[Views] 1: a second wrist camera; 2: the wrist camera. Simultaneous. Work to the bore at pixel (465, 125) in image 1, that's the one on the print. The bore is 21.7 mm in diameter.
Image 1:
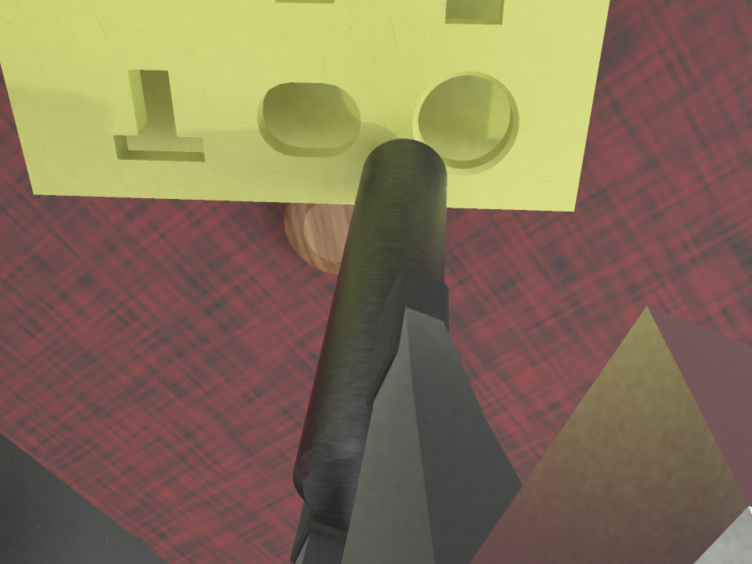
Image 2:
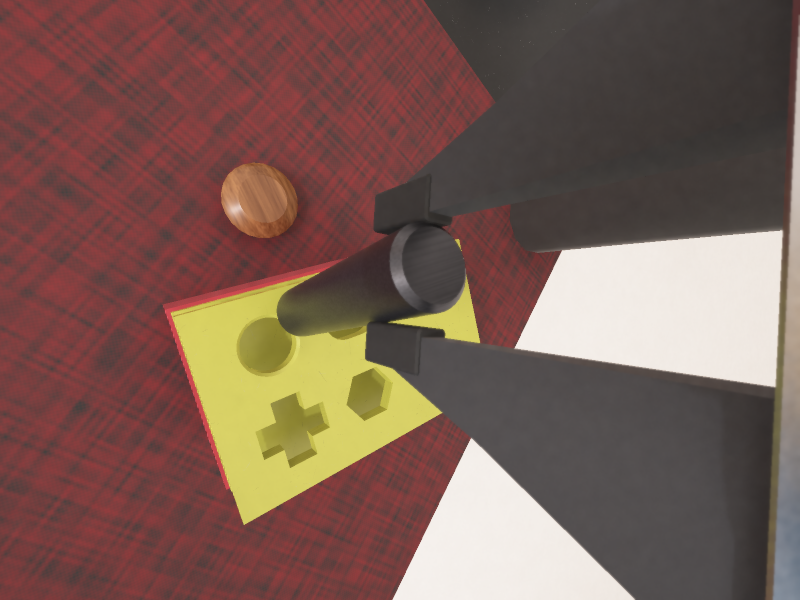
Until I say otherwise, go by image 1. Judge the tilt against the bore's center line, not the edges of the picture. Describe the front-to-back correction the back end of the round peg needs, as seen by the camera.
Leaning toward the camera
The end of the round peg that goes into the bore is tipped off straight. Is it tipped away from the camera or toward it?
toward
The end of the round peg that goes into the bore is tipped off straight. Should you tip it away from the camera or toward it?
away
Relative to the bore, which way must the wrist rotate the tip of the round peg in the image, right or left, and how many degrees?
Left, 4 degrees
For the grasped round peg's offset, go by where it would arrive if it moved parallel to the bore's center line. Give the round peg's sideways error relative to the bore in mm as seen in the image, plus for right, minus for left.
-14 mm
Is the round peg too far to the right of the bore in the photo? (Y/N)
N
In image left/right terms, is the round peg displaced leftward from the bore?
Yes
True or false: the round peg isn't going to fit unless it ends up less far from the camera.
True
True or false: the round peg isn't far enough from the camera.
False
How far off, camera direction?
8 mm too far from the camera.
